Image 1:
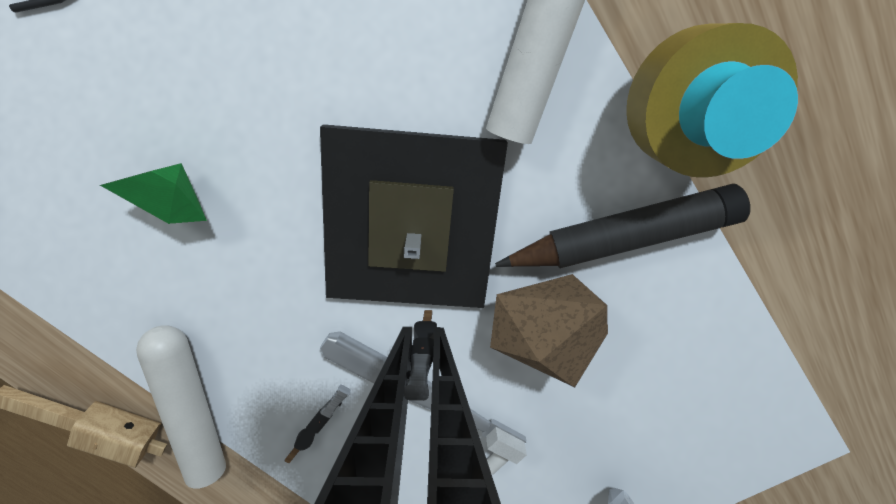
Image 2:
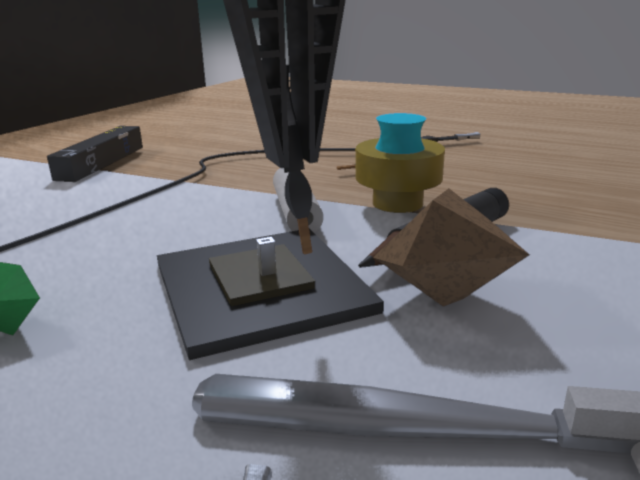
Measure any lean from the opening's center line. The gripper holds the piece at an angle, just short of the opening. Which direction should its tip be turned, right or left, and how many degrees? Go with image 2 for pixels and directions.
Left, 6 degrees

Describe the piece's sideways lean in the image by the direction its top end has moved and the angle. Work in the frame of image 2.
Left, 6°

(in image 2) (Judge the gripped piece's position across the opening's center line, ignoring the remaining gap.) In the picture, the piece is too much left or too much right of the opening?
Too much right

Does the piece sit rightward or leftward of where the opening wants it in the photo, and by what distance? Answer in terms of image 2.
Rightward, 16 mm

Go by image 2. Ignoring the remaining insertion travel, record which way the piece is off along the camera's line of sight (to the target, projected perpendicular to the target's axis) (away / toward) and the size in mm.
Toward, 22 mm

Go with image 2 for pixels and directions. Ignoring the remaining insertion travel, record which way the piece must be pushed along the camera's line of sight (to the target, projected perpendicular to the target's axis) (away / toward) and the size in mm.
Away, 22 mm

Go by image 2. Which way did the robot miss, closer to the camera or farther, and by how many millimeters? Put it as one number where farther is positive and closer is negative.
-22 mm

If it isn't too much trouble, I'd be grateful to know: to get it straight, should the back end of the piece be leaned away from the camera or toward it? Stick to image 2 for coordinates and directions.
Toward
